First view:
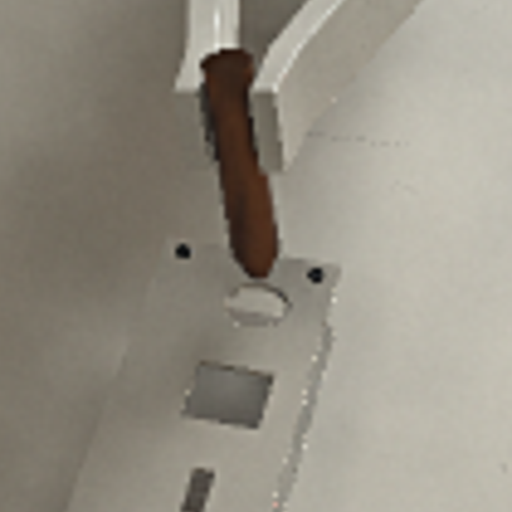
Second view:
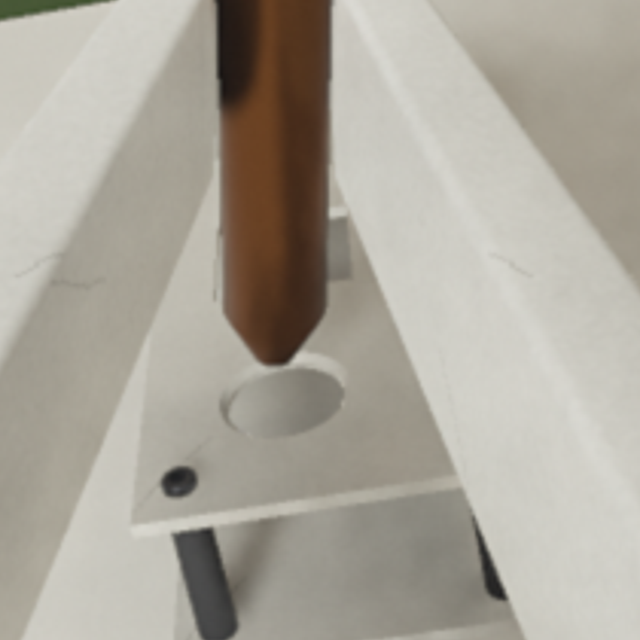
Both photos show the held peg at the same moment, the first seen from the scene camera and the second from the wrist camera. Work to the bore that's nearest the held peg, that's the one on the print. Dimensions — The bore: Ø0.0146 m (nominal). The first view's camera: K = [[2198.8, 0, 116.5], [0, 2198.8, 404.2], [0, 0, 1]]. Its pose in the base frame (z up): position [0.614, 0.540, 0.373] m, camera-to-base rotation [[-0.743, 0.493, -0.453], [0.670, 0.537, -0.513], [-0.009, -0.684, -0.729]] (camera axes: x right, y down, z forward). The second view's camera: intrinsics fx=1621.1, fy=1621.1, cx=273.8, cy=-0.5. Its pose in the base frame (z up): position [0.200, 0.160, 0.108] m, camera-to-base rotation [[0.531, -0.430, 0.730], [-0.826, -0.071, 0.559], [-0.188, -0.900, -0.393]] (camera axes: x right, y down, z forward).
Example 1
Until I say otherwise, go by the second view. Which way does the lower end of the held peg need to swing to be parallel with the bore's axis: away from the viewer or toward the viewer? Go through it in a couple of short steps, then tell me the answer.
If it were straight, the held peg would be seen about 55° from end-on
It's seen about 49° from end-on
Its top leans 55 - 49 = 6° toward the viewer, so its lower end points away from the viewer
=> Toward

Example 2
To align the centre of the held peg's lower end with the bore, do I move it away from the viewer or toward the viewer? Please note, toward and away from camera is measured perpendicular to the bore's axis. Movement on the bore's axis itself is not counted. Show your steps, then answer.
The second view: lower end at (274, 353), bore at (284, 393)
The first view: lower end at (259, 274), bore at (256, 305)
Let g be the gap along the axis, d the offset away from the second view's camera, and s the offset to the right in the second view
s ≈ -0.1 mm
In the second view it looks 4.8 mm out along the axis: 0.8 g + 0.6 d = 4.8
In the first view it looks 7.5 mm out along the axis: 0.72 g - 0.7 d + 0.04 s = 7.5
Solving: g = 7.9 mm, d = -2.6 mm
=> Away

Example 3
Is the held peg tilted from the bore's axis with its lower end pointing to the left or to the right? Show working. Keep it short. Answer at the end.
Lower end at (274, 353)
30 mm back along its center line: (274, 143)
If it were straight, that would be at (223, 134)
The difference has a component of 46.8 px to the right
At about 9.04 px/mm, that's 46.8 / 9.04 = 5.2 mm
Its top leans asin(5.2 / 30) = 10° that way, so its lower end points to the left
=> Left
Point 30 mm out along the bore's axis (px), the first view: (261, 215)
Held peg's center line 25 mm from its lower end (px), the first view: (246, 191)
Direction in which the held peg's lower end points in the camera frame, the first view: [0.17, 0.77, 0.62]
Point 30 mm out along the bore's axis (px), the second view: (236, 183)
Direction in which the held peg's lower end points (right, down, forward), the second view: [0.00, 0.87, 0.48]
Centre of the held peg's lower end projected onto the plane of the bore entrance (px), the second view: (286, 407)
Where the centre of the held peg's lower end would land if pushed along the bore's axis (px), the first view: (258, 297)
